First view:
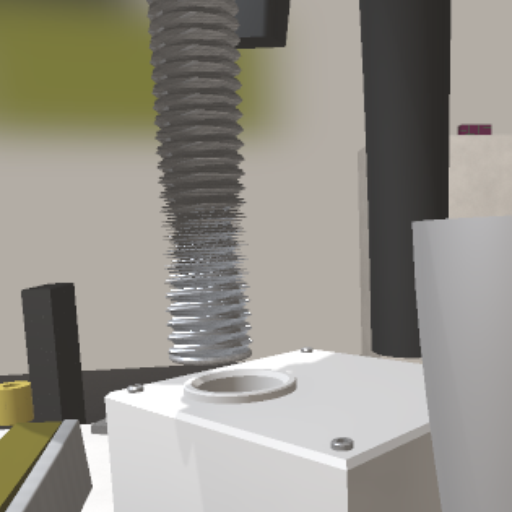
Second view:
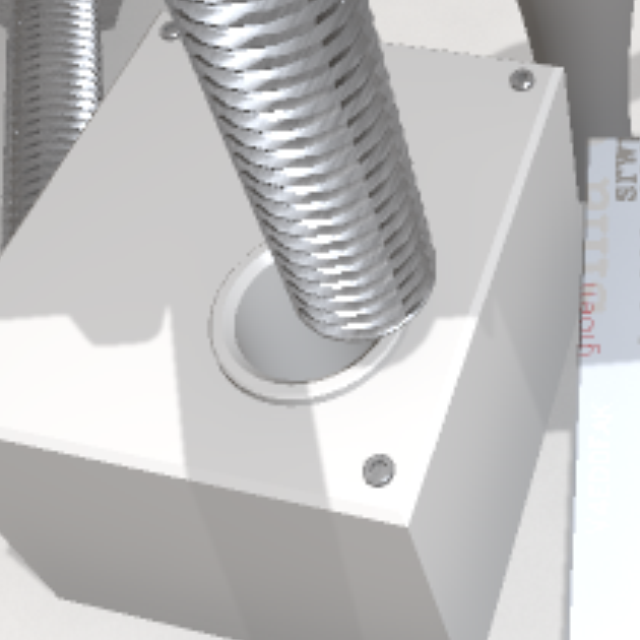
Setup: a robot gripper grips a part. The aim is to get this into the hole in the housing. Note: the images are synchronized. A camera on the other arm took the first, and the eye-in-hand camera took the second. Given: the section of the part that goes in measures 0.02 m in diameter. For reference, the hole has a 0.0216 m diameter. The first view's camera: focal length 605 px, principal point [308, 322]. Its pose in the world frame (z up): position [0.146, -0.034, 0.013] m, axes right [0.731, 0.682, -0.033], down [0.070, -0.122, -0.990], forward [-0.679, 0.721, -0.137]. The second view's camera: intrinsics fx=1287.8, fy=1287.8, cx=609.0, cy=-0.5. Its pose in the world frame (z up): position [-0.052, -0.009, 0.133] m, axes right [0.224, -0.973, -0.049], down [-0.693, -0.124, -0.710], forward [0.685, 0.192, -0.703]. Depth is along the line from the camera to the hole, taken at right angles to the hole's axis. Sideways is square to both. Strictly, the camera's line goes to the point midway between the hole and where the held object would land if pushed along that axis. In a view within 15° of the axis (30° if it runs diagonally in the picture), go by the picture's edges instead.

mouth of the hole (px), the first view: [240, 380]
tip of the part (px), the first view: [211, 357]
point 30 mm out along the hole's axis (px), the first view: [234, 258]
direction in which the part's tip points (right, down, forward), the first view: [0.03, 0.99, 0.13]
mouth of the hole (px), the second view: [309, 305]
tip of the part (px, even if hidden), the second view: [365, 280]
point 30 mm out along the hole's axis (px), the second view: [257, 172]
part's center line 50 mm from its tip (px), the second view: [277, 21]
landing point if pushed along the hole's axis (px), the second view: [375, 310]
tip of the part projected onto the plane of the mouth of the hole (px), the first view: [212, 388]
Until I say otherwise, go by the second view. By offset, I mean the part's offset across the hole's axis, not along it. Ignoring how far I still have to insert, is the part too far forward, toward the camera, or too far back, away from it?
It's too far forward.
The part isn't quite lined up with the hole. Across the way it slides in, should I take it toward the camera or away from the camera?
away
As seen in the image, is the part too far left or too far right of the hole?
Too far right
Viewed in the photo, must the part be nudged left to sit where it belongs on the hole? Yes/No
Yes
